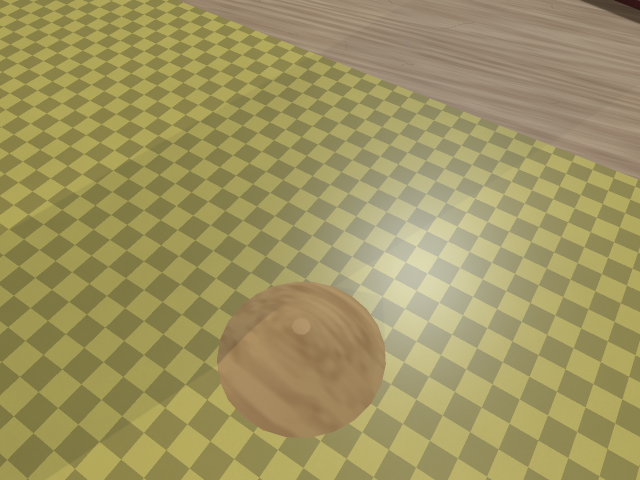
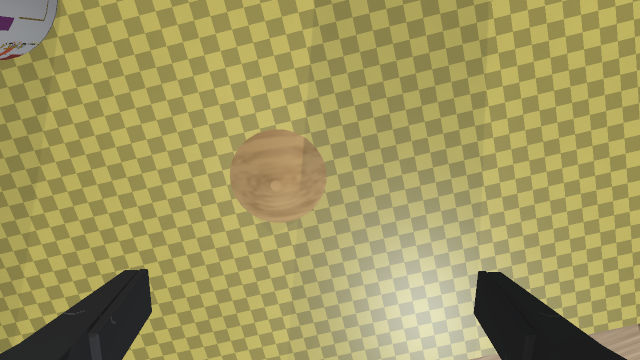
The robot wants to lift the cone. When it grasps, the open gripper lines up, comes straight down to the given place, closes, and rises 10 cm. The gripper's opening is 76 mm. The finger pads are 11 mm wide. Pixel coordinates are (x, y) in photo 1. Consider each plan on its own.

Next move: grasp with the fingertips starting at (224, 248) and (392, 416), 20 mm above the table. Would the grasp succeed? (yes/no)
no

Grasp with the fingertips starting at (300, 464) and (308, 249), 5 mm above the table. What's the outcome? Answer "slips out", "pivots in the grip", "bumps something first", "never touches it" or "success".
slips out
